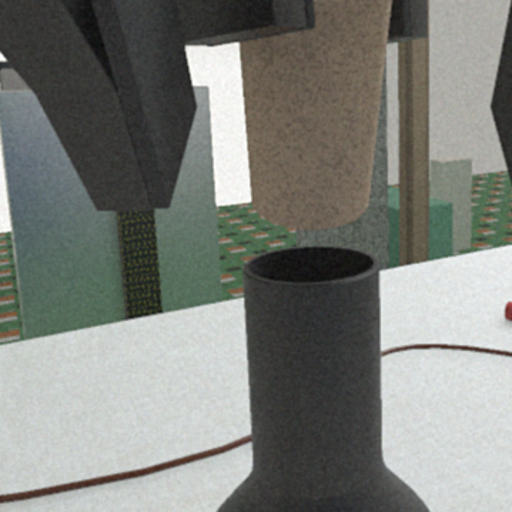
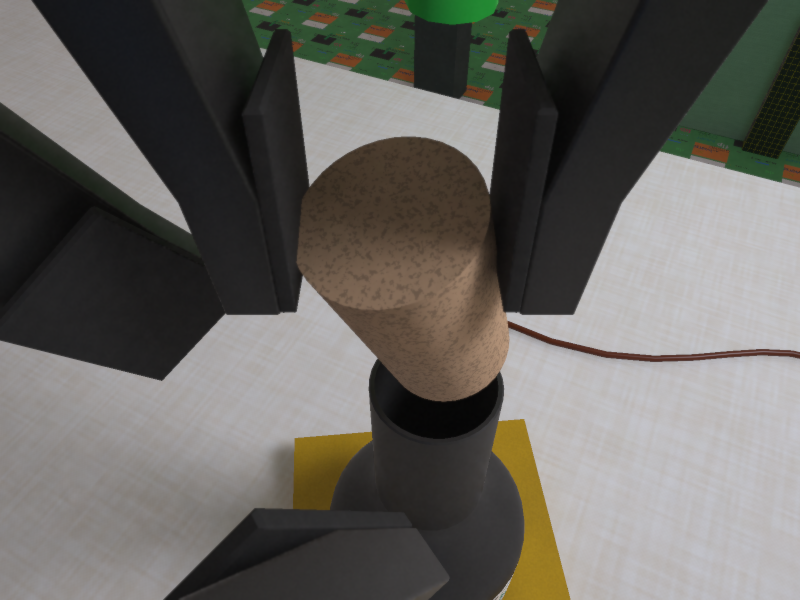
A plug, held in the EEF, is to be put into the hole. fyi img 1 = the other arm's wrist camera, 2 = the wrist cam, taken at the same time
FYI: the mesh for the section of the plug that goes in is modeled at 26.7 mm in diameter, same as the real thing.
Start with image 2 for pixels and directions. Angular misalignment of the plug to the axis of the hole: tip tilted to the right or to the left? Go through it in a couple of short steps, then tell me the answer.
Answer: Tip at [446, 340]
30 mm back along its center line: [412, 269]
If it were straight, that would be at [456, 230]
The difference has a component of 39.8 px to the left
At about 6.17 px/mm, that's 39.8 / 6.17 = 6.5 mm
Its upper end leans asin(6.5 / 30) = 13° that way, so its tip points to the right
=> Right
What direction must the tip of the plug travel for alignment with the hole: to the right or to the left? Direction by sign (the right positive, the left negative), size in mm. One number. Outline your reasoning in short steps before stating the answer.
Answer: Tip at [446, 340], hole at [436, 383]
Gap along the axis ≈ 14.0 mm
Pushed straight in, it lands at [443, 380]
Its miss has a component of 6.4 px to the right
Scale that way ≈ 4.59 px/mm
Offset = 6.4 / 4.59 = 1.4 mm
=> -1.4
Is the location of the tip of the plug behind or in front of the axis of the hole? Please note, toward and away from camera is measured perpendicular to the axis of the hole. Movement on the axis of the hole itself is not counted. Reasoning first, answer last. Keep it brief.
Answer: Image 2: tip at [446, 340], hole at [436, 383]
Image 1: tip at [310, 197], hole at [311, 263]
Let g be the gap along the axis, d the offset away from image 2's camera, and s the offset to the right in image 2
s ≈ 1.4 mm
In image 2 it looks 8.6 mm out along the axis: 0.56 g + 0.83 d - 0.01 s = 8.6
In image 1 it looks 13.9 mm out along the axis: 0.96 g + 0.2 d + 0.2 s = 13.9
Solving: g = 14.0 mm, d = 0.9 mm
=> Behind
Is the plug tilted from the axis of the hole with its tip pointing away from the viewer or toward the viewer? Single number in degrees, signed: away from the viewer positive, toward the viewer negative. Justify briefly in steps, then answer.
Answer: Tip at [446, 340]
30 mm back along its center line: [412, 269]
If it were straight, that would be at [456, 230]
The difference has a component of 34.5 px toward the viewer
At about 4.3 px/mm, that's 34.5 / 4.3 = 8.0 mm
Its upper end leans asin(8.0 / 30) = 15° that way, so its tip points away from the viewer
=> 15
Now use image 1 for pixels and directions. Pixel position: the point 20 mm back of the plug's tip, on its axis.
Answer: [311, 110]
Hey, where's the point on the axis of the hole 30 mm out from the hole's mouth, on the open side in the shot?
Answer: [306, 123]
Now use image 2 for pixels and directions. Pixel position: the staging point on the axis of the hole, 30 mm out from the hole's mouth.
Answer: [443, 290]
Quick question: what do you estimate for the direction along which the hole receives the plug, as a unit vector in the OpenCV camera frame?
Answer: [0.00, 0.66, 0.75]
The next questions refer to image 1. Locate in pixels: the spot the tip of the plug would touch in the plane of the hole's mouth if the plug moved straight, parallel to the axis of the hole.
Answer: [312, 260]
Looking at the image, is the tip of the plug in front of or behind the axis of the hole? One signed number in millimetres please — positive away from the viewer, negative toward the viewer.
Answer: 1.7
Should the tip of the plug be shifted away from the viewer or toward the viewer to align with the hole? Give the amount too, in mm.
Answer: 1.7 mm toward
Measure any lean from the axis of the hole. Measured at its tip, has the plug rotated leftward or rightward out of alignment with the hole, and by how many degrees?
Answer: Leftward, 3°
